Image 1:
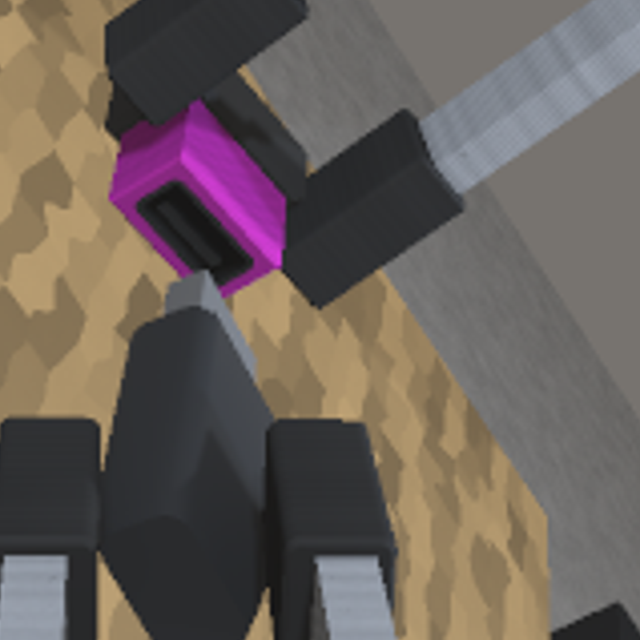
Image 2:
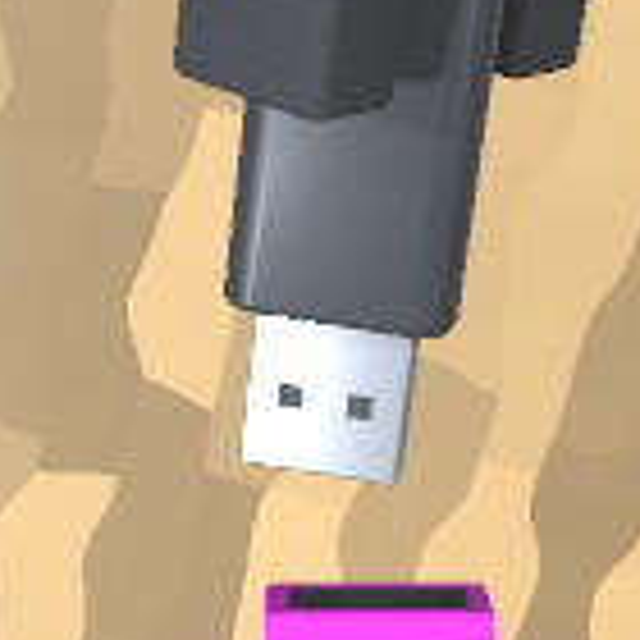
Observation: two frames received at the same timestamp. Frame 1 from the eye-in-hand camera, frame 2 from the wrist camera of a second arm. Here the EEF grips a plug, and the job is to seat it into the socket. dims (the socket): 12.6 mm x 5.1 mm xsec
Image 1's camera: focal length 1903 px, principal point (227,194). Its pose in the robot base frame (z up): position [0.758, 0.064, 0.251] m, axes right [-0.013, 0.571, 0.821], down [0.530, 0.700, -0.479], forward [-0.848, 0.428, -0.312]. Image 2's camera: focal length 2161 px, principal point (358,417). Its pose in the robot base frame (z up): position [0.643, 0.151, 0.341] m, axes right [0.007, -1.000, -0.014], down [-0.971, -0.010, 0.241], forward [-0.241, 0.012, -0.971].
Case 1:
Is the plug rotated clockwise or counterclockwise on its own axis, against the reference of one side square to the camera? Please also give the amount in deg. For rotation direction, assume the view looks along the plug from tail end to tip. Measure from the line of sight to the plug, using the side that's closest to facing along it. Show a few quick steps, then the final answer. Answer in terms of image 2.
Across its tip, its midline runs from (244,453) to (398,479)
Square to the camera, that would run from (243,456) to (399,476)
So it's rolled about 8° clockwise
=> 8° clockwise
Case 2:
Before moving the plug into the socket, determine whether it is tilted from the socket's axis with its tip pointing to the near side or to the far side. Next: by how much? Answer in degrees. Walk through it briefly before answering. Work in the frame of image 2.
If it were straight, the plug would be seen about 79° from end-on
It's seen about 73° from end-on
Its tail end leans 79 - 73 = 6° to the near side, so its tip points to the far side
=> 6° to the far side
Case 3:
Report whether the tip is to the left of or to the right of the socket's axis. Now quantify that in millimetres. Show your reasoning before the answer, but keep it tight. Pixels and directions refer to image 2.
Tip at (321,466), socket at (378,597)
Gap along the axis ≈ 10.3 mm
Pushed straight in, it lands at (320,597)
Its miss has a component of 57.6 px left
Scale that way ≈ 12.99 px/mm
Offset = 57.6 / 12.99 = 4.4 mm
=> 4.4 mm left
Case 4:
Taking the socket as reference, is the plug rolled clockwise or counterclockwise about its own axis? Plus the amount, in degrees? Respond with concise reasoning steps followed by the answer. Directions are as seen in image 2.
Across its tip, its midline runs from (244,453) to (398,479)
Matched to the socket, that would run from (242,457) to (399,475)
So it's rolled about 11° clockwise
=> 11° clockwise
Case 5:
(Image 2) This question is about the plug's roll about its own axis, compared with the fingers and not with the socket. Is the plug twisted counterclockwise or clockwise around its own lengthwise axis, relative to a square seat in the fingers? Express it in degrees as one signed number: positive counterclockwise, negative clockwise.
28
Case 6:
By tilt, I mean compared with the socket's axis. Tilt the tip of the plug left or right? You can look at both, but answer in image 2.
Right
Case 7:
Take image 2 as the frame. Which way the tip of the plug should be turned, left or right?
It should be turned to the right.
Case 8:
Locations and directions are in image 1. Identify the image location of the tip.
(212,322)
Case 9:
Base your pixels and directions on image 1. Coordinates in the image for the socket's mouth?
(195,235)
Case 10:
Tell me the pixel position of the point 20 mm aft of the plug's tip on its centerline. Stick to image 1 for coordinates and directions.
(197,428)
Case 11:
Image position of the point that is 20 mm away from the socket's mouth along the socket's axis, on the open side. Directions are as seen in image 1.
(178,354)
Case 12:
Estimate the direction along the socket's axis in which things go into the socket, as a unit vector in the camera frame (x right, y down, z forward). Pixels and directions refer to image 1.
[0.07, -0.56, 0.83]
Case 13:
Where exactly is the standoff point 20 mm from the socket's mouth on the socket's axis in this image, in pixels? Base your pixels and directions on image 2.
(380,340)
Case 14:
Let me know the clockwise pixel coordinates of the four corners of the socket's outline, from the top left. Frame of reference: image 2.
(296,589), (457,589), (462,606), (296,606)
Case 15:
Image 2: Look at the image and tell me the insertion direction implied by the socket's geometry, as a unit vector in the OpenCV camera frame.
[-0.01, 0.98, 0.18]
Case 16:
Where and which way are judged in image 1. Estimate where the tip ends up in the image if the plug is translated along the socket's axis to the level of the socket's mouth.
(219,263)
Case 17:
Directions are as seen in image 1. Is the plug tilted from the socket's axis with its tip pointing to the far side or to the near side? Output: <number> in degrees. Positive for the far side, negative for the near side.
9
